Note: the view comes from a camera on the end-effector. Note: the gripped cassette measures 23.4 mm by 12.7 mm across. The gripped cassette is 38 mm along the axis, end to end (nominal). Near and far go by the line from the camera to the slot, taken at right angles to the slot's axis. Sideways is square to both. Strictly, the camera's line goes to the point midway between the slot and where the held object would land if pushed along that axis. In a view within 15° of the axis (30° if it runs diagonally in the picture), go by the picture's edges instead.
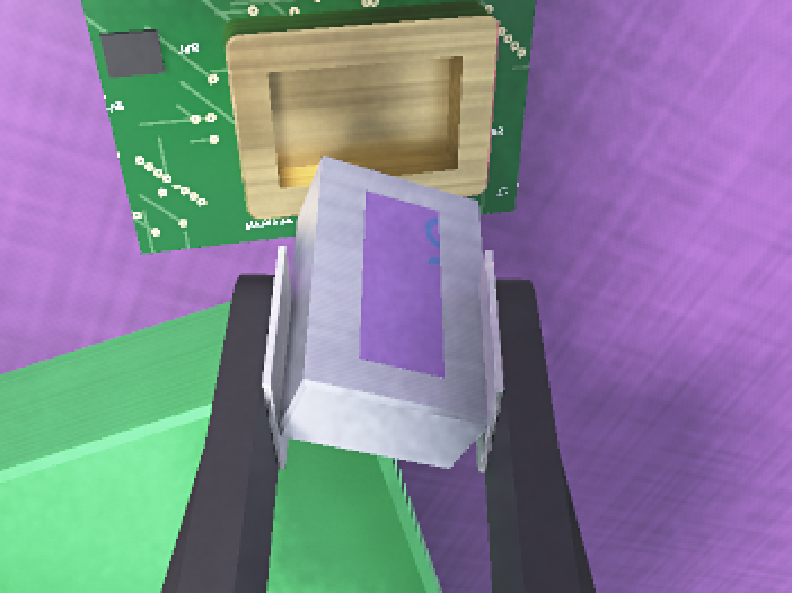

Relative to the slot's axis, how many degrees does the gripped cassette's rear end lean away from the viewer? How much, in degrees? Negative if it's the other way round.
10

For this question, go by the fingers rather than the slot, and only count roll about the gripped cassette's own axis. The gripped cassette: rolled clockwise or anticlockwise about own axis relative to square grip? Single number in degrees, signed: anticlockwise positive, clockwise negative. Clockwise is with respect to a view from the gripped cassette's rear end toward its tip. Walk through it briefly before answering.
Across its tip, its midline runs from (313, 186) to (456, 226)
Square in the fingers, that would run from (310, 205) to (462, 208)
So it's rolled about 20° clockwise
Final answer: -20

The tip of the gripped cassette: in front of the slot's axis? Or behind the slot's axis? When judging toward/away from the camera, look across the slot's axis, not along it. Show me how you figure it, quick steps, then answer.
Tip at (386, 207), slot at (368, 124)
Gap along the axis ≈ 14.3 mm
Pushed straight in, it lands at (368, 163)
Its miss has a component of 35.8 px away from the viewer
Scale that way ≈ 5.86 px/mm
Offset = 35.8 / 5.86 = 6.1 mm
Final answer: behind

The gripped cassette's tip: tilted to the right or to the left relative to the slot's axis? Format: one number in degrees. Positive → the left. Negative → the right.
-17

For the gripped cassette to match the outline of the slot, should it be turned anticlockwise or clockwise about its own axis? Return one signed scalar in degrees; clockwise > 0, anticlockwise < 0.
-20

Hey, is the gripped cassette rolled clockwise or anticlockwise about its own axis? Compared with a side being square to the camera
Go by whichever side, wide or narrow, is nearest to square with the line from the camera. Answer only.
clockwise

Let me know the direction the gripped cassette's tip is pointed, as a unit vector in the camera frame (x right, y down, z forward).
[0.01, -0.81, 0.59]

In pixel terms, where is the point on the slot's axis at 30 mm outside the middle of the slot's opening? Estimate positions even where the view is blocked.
(412, 221)

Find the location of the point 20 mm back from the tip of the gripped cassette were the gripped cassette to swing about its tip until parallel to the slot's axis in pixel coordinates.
(418, 283)
